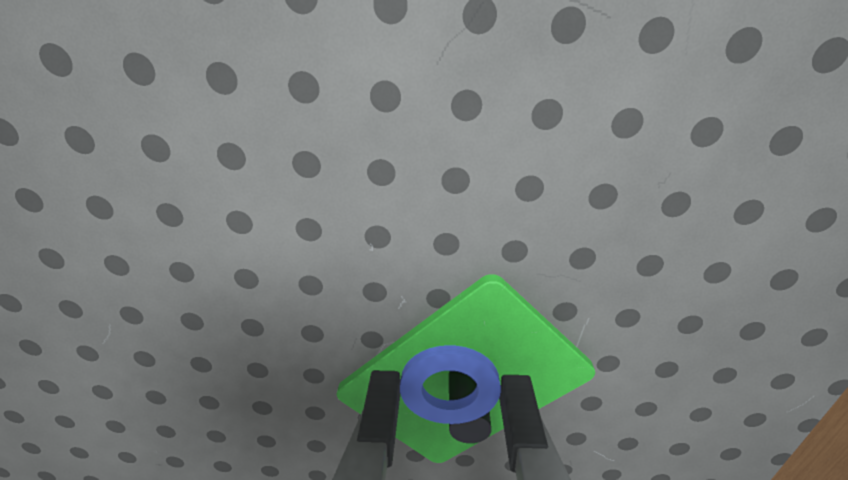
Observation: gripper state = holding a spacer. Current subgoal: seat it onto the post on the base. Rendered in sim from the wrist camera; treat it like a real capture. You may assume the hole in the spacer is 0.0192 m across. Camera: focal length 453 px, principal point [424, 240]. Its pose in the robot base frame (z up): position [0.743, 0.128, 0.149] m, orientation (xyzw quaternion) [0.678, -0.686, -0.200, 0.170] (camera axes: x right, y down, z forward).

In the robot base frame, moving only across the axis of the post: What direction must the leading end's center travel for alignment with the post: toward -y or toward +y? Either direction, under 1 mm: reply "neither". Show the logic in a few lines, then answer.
Move to the right ≈ 6.8 mm, along [0.04, -1.00, 0.00]
Move further from the camera ≈ 33.1 mm, along [-1.00, -0.04, 0.00]
y: 6.8 × -1.0 + 33.1 × -0.04 = -8.1 mm
Answer: -y
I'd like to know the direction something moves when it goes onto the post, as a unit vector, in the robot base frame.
[0.00, 0.00, -1.00]
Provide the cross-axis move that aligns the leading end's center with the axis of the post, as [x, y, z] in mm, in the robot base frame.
[-32.8, -8.2, 0.0]
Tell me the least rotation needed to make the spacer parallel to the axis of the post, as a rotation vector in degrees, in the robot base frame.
[0, 0, 0]
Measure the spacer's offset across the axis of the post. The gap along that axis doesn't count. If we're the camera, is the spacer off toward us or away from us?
toward us
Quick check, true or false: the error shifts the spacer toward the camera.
True
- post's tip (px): [470, 430]
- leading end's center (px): [449, 381]
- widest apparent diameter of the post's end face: 42 px
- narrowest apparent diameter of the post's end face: 27 px
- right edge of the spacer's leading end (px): [499, 380]
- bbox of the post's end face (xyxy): [449, 416, 491, 443]
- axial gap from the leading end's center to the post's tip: 5.5 mm
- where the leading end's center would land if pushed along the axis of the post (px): [449, 369]
